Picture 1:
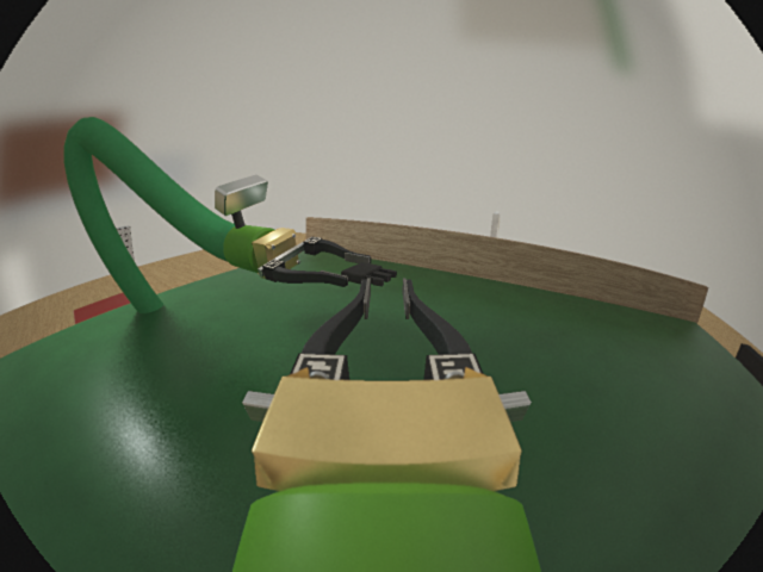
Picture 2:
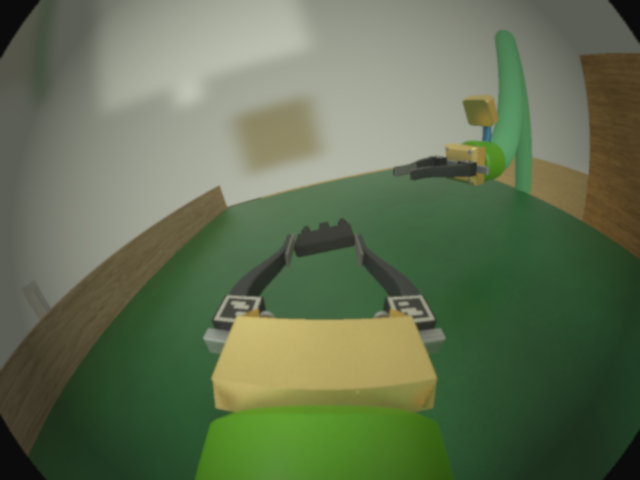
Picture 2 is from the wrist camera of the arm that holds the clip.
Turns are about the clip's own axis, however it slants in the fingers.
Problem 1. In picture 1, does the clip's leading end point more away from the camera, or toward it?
toward
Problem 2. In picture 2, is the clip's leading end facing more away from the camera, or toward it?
away
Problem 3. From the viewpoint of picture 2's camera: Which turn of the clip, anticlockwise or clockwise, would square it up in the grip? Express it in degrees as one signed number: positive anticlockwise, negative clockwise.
-13
